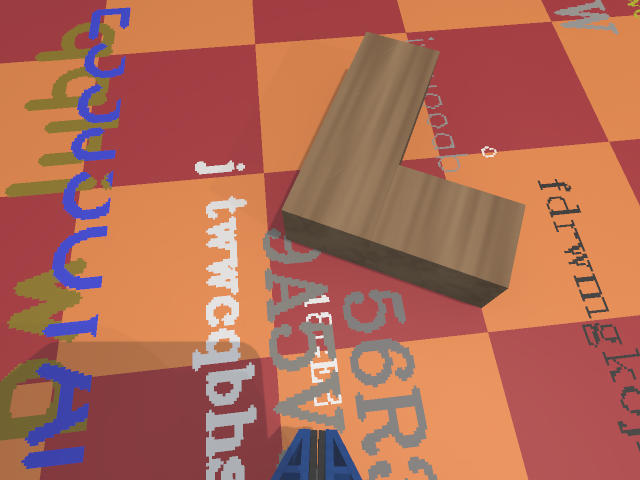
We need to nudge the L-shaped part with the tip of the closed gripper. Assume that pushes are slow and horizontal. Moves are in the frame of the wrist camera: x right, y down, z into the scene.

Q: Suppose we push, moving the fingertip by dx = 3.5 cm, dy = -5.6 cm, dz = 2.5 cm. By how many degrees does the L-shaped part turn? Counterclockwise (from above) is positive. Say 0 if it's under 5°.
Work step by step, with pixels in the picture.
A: The push goes from [317, 459] to [441, 215].
In the picture, it goes mostly up.
The center of mass is at [388, 171]. Projected to the push's height, it's at [389, 167].
The push's line passes right of the center of mass.
Pushing up, right of the center of mass, turns it counterclockwise.
Answer: 23

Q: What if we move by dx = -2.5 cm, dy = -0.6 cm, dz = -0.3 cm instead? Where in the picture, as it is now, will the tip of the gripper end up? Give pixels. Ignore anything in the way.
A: [203, 436]

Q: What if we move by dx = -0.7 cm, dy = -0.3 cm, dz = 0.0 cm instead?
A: [285, 446]
